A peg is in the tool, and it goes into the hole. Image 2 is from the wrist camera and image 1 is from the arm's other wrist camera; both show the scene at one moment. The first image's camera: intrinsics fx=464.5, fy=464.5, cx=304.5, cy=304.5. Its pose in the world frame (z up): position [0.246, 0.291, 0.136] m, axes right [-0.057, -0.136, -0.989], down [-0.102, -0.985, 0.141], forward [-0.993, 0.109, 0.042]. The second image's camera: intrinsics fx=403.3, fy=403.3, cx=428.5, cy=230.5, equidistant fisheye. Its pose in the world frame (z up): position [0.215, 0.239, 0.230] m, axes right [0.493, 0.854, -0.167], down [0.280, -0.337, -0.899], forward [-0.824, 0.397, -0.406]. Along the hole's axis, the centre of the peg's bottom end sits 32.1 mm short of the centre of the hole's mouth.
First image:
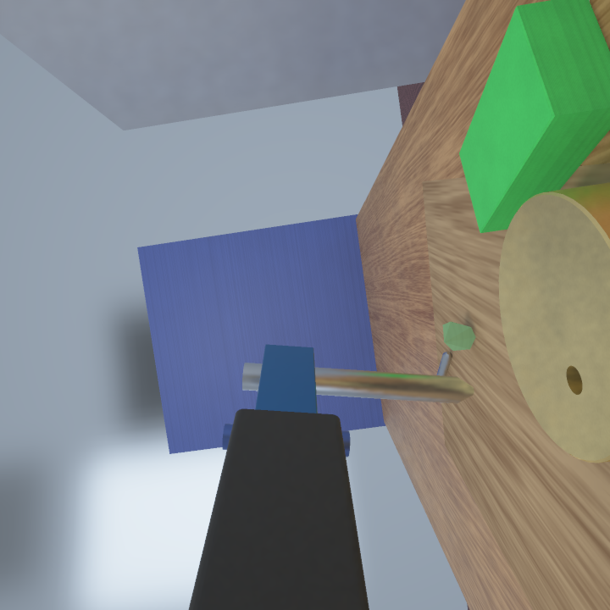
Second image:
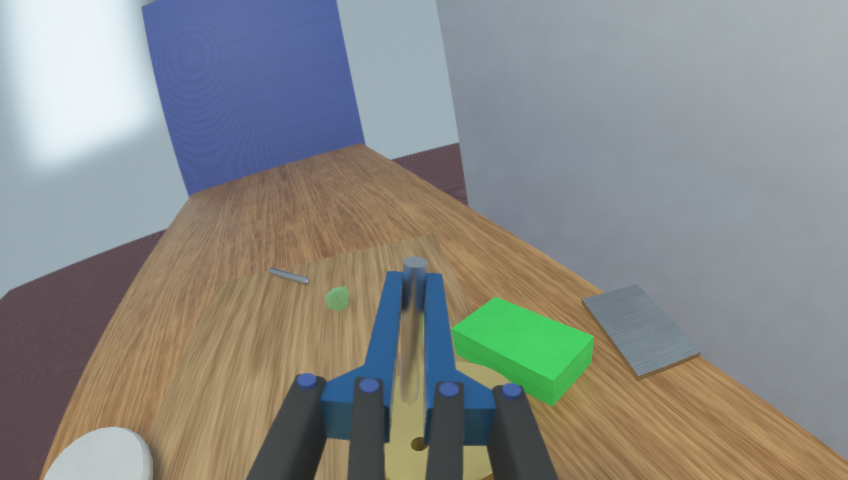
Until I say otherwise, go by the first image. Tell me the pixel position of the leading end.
x=472, y=391
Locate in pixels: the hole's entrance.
x=574, y=380
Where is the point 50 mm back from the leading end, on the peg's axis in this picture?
x=315, y=380
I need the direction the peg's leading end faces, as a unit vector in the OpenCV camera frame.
[1.00, 0.07, 0.04]
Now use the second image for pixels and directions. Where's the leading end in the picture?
x=408, y=403
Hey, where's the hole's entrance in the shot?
x=419, y=443
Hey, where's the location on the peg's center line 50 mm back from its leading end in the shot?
x=412, y=314
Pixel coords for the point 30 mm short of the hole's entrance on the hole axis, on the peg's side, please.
x=407, y=406
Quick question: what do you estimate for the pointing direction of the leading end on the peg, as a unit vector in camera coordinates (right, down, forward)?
[-0.06, 0.92, 0.40]
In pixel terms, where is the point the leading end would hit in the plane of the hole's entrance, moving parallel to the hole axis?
x=421, y=443
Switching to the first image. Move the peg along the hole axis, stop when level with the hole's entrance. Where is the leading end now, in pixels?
x=574, y=377
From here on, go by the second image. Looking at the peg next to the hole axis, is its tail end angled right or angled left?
right
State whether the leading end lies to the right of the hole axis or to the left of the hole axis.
right
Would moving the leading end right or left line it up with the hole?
left
